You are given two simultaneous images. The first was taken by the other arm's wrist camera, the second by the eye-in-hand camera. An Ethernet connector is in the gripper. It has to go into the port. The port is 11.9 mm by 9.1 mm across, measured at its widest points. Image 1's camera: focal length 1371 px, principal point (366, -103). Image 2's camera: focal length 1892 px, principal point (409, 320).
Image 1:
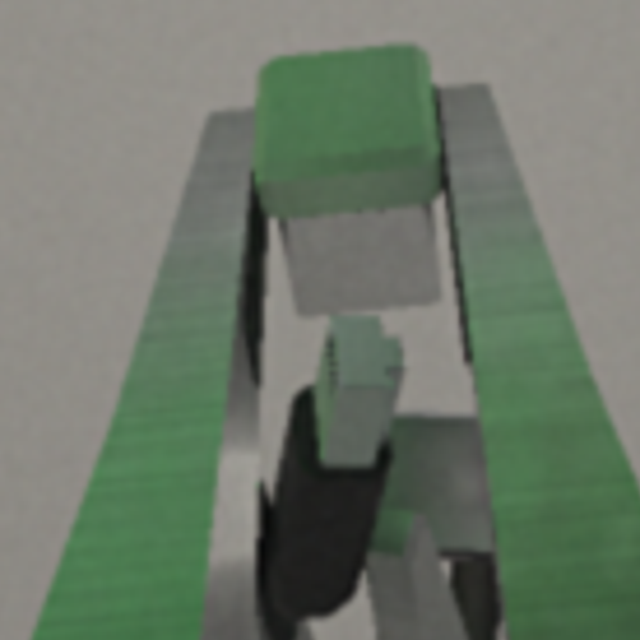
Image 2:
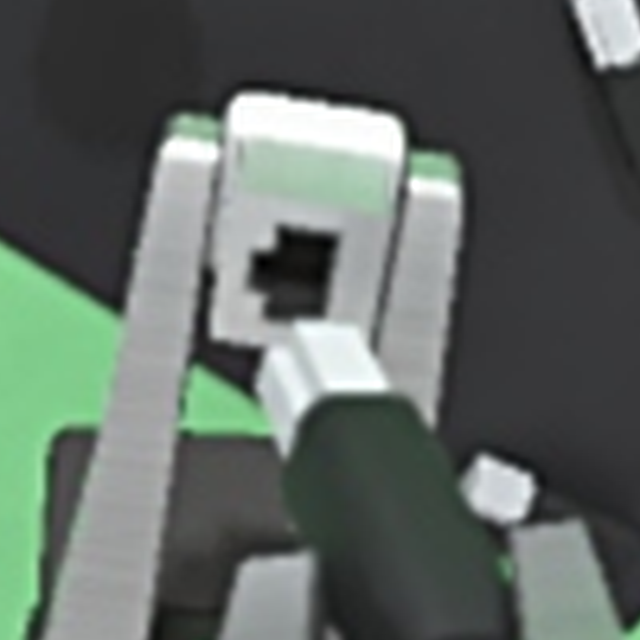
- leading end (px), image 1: (360, 350)
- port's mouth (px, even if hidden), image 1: (366, 253)
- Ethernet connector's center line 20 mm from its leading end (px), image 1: (336, 452)
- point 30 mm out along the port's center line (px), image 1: (389, 411)
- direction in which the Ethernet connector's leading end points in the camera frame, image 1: [0.16, -0.84, -0.51]
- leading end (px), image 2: (311, 370)
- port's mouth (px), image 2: (300, 277)
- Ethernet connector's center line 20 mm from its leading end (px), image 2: (363, 482)
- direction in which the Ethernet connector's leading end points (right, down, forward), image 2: [-0.29, -0.51, 0.81]
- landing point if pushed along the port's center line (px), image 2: (314, 312)
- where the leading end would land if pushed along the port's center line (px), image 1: (349, 280)

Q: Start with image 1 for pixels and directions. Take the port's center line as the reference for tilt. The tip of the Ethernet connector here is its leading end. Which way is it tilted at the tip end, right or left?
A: right

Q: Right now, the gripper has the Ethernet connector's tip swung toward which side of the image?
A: Right

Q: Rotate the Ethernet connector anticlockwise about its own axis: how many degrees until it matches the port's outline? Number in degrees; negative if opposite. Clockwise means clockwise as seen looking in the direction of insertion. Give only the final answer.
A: 5

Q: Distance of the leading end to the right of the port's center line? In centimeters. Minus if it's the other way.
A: -0.3

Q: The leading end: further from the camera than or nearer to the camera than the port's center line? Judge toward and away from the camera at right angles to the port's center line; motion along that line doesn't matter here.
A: nearer

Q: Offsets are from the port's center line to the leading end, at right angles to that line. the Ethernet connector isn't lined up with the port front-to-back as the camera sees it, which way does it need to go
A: back, away from the camera
